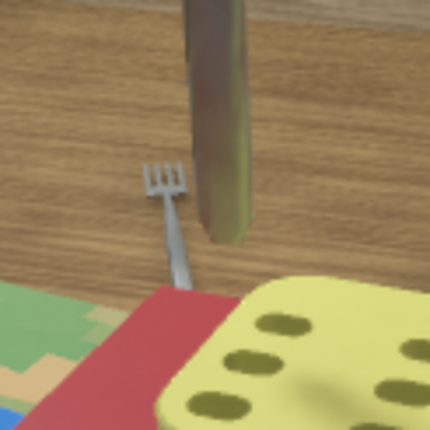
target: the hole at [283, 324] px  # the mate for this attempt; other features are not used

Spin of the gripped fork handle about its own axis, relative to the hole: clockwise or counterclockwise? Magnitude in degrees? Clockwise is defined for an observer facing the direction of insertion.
Unclear from this view: probably between 5° counterclockwise and 34° counterclockwise. A closer look or another angle would help.

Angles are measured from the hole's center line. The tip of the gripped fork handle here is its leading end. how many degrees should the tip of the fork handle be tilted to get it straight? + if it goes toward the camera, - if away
+4°

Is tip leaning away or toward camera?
away

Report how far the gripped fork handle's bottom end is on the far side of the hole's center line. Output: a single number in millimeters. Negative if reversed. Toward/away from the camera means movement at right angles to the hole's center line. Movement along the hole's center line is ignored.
-4

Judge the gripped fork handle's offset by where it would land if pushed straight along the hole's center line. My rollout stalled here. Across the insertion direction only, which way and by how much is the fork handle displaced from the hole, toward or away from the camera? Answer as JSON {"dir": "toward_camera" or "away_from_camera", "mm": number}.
{"dir": "toward_camera", "mm": 4}
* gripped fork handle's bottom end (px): (227, 239)
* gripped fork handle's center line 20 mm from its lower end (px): (220, 115)
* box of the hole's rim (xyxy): [254, 313, 313, 336]
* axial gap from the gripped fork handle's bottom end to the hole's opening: 18 mm
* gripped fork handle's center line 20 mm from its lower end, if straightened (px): (220, 110)
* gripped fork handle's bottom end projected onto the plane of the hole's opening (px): (232, 340)
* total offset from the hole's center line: 9 mm
